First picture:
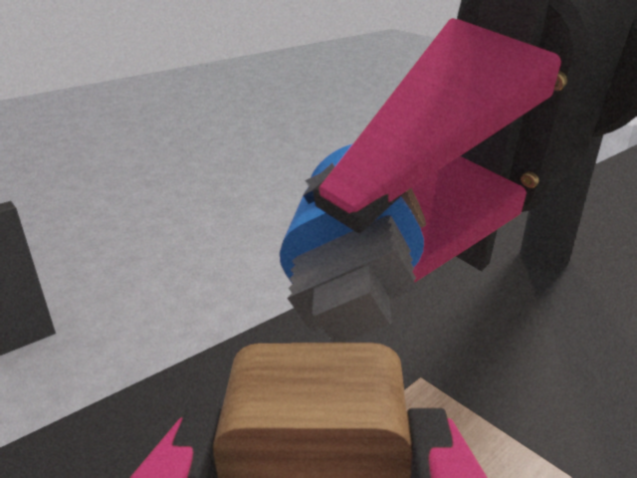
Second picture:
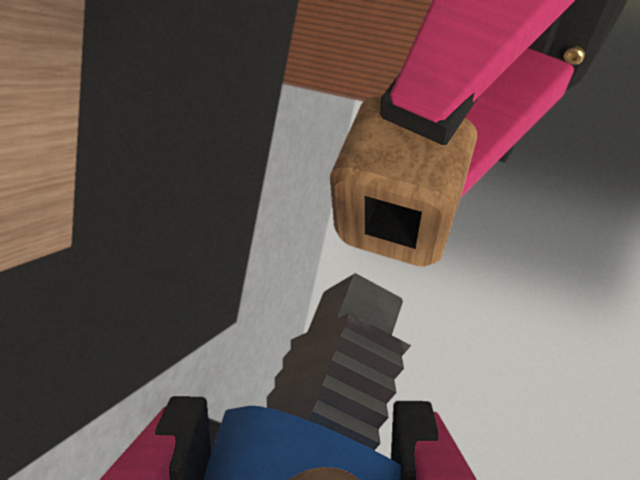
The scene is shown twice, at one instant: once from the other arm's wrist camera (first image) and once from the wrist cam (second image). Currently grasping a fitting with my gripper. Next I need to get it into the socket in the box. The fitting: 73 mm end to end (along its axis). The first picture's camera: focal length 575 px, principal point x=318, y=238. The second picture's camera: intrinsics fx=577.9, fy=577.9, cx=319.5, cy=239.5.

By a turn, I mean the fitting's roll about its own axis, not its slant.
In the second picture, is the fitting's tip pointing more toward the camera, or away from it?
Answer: Away
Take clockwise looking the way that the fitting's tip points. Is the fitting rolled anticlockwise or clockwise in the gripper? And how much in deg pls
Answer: Clockwise, 25 degrees
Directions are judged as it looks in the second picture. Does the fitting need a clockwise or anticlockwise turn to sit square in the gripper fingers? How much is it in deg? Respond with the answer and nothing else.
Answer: Anticlockwise, 25 degrees
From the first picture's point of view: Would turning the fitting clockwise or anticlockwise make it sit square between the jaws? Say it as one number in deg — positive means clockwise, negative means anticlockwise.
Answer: 25
